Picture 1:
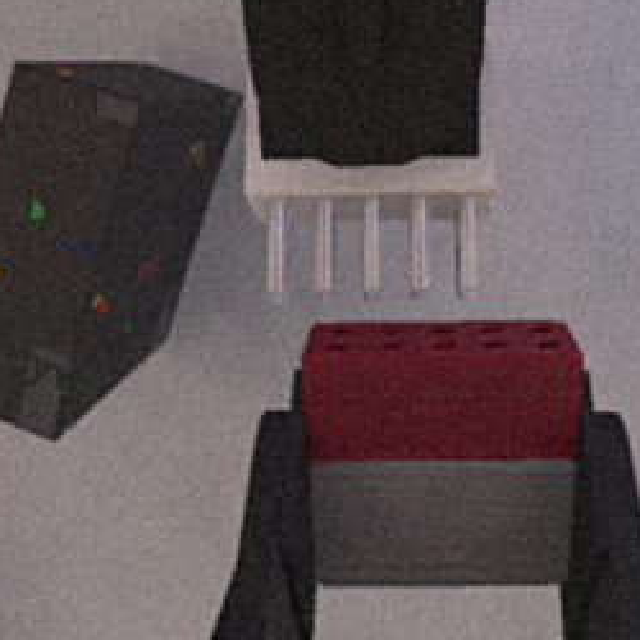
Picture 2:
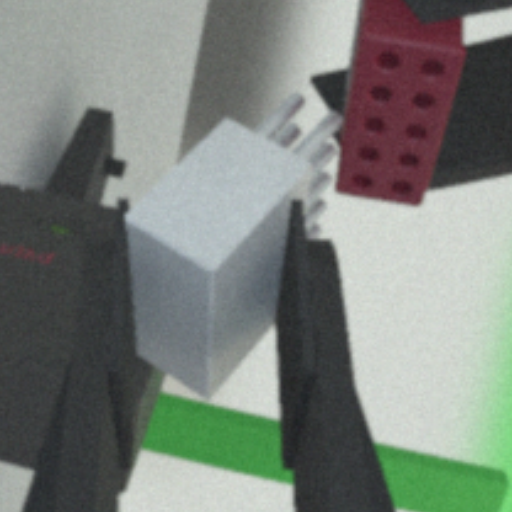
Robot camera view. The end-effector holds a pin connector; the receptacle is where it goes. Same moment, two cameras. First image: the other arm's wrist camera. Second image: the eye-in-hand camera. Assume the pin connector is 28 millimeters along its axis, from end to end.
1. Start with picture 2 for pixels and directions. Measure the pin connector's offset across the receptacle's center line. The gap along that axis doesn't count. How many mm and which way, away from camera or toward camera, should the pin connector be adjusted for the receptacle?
6.5 mm toward the camera.
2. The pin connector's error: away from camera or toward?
Away from the camera.
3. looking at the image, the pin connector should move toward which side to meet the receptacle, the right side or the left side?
the right side
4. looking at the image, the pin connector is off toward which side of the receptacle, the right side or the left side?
the left side
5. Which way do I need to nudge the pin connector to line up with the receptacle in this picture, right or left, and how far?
Right, 10.0 mm
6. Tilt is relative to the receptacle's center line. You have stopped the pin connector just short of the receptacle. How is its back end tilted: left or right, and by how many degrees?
Left, 26°
